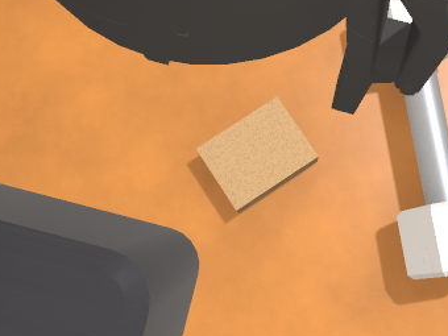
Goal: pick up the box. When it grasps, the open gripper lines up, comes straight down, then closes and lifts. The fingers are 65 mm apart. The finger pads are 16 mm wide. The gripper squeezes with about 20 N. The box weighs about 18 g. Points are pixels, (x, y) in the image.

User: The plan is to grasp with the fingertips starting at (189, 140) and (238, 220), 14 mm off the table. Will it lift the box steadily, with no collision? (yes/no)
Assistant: yes
